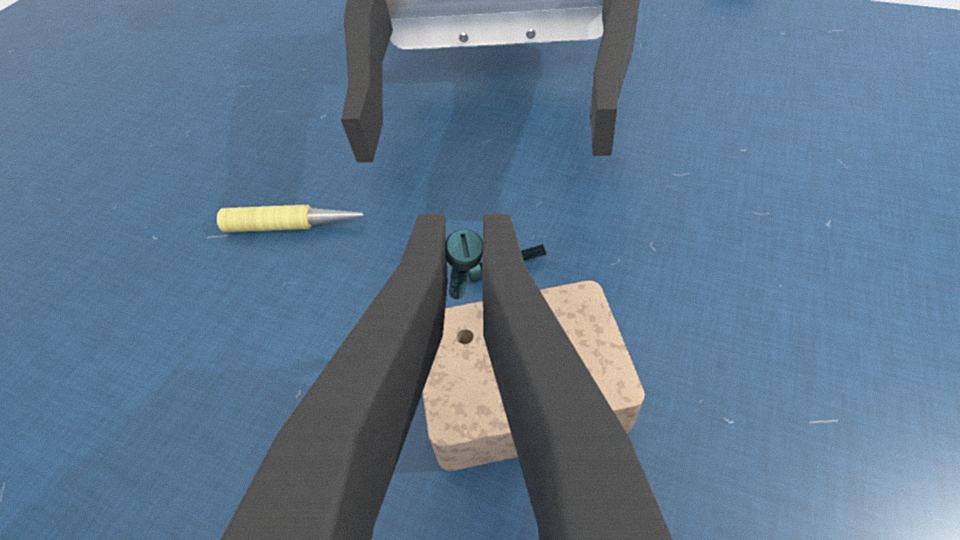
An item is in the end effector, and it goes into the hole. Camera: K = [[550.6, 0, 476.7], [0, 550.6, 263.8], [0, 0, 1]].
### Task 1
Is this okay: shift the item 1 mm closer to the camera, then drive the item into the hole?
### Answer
No. Swing the item's top 7 deg left and 17 deg farther from the camera, pivoting on its tip. Then make that move, and push it straight in.
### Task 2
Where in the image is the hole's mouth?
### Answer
[465, 336]
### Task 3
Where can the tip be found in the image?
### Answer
[456, 292]
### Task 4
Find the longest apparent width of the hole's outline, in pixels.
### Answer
17
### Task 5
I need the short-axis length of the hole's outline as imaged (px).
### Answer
15
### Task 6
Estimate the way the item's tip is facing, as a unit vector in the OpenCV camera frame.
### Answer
[-0.09, 0.39, 0.91]
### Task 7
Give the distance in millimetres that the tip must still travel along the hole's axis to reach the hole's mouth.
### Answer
25 mm
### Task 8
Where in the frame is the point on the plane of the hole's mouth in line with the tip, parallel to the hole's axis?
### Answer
[464, 335]
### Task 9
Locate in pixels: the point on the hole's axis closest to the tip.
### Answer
[457, 293]
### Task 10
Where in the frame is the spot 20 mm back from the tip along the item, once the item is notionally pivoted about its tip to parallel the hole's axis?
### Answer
[449, 249]
